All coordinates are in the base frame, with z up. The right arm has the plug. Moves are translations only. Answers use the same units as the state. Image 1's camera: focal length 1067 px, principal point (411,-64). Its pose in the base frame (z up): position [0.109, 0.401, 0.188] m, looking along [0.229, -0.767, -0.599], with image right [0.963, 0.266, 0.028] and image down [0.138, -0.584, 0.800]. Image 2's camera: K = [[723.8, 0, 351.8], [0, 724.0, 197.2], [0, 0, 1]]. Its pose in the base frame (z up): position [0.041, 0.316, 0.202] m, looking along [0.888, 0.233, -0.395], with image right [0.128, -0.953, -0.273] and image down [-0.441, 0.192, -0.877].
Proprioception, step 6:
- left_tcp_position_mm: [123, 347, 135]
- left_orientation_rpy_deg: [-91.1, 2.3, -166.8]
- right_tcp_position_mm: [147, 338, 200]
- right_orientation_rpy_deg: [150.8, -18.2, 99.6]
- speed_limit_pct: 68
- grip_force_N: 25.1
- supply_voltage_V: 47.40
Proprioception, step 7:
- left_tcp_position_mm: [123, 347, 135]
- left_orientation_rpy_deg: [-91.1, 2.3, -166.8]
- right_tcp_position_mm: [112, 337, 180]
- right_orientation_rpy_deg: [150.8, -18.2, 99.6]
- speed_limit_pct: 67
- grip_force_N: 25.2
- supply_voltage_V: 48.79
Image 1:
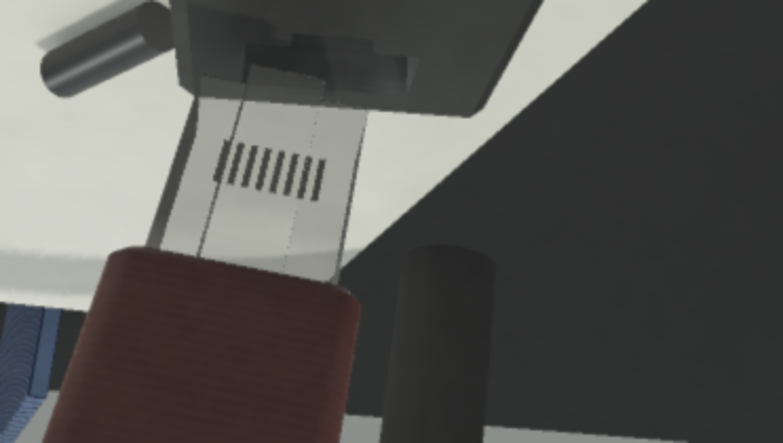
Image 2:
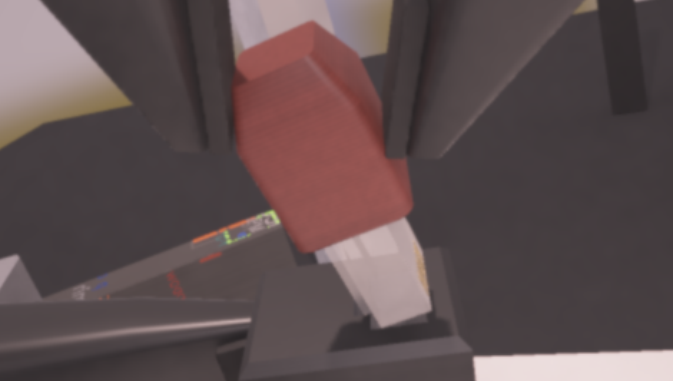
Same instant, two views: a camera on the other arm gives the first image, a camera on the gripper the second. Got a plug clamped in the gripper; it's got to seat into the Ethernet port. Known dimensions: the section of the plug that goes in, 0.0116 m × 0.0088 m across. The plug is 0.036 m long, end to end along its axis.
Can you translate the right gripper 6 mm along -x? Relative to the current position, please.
[-6, 0, 0]

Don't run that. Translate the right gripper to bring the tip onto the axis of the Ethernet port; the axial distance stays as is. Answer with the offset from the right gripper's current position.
[3, 1, 0]

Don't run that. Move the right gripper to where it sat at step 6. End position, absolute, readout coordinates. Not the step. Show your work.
Now at [112, 337, 180]
Move by [35, 1, 20]
x: 112 + 35 = 147
y: 337 + 1 = 338
z: 180 + 20 = 200
Answer: [147, 338, 200]
